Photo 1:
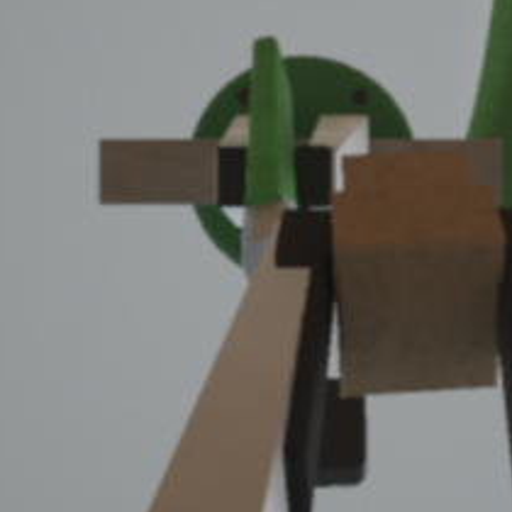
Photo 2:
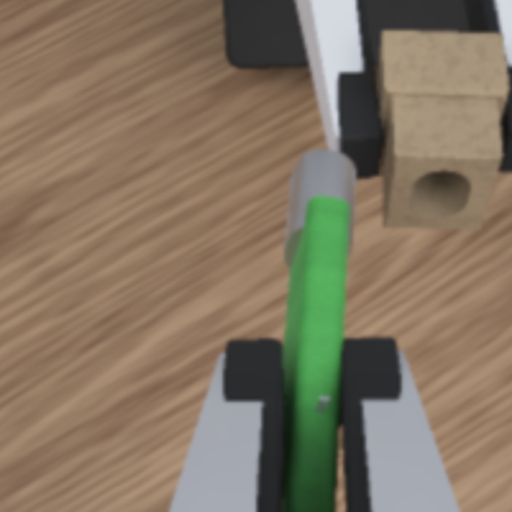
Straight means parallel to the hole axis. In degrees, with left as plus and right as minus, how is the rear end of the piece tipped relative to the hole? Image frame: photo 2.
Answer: +2°

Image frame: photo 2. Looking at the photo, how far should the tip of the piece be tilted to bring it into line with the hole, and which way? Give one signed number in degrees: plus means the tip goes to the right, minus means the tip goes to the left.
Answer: -2°

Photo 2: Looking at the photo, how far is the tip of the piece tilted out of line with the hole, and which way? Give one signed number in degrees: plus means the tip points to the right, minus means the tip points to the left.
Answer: 2°

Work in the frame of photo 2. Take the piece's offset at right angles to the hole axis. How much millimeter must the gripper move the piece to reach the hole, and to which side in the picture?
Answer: 17 mm to the right

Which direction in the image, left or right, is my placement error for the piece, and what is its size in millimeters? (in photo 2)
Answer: Left, 17 mm

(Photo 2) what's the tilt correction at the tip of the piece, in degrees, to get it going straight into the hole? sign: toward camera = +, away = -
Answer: +3°

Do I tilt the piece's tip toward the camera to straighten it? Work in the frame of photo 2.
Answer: Yes.

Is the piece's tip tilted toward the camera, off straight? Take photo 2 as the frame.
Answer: No.

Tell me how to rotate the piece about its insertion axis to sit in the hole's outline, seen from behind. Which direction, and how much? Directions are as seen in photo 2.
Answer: Counterclockwise, 10 degrees

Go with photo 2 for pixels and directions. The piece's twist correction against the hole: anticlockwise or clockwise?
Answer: The twist correction is anticlockwise.

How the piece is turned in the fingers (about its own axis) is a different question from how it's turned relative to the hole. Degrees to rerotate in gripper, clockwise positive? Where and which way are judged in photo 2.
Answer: -12°

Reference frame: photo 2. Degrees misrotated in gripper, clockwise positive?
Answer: +12°

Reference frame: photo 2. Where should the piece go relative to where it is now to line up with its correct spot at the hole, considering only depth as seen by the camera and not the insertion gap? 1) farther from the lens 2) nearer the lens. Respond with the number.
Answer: 1
